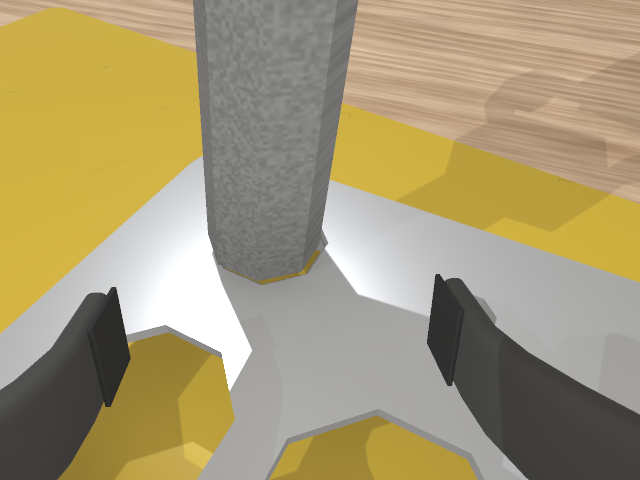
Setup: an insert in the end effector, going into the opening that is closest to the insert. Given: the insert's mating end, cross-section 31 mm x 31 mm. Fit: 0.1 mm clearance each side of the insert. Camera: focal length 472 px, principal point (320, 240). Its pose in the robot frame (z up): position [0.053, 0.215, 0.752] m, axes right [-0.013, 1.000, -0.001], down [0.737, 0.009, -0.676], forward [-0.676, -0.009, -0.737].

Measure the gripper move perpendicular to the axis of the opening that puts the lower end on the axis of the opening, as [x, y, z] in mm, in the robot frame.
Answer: [-3.1, 1.9, 0.0]
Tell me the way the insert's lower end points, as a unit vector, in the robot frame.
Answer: [0.07, -0.12, -0.99]
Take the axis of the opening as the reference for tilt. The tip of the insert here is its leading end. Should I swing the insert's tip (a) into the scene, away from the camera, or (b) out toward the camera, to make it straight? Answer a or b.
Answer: a
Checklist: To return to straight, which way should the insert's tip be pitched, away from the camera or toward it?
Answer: The tip should be pitched 3° away from the camera.
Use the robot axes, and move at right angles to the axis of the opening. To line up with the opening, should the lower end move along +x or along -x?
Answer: -x
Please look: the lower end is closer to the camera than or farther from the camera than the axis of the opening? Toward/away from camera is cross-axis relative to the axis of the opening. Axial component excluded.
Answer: Closer
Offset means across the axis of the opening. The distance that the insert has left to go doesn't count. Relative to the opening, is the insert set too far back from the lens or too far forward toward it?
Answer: Too far forward toward the lens, 2.7 mm.
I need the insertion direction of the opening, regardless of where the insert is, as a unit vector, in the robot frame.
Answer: [0.00, 0.00, -1.00]
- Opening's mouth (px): (271, 239)
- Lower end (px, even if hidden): (263, 242)
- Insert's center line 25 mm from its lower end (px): (267, 175)
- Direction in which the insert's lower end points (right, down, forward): [-0.12, 0.72, 0.69]
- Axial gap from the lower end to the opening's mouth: 2.2 mm
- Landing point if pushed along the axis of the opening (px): (264, 246)
